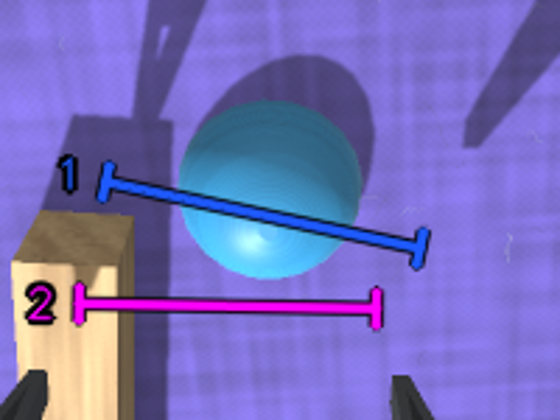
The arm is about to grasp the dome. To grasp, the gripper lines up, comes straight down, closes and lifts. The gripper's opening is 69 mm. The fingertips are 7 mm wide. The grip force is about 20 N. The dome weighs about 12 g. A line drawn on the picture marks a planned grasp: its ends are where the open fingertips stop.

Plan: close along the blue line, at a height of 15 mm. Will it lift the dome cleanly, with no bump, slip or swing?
No.
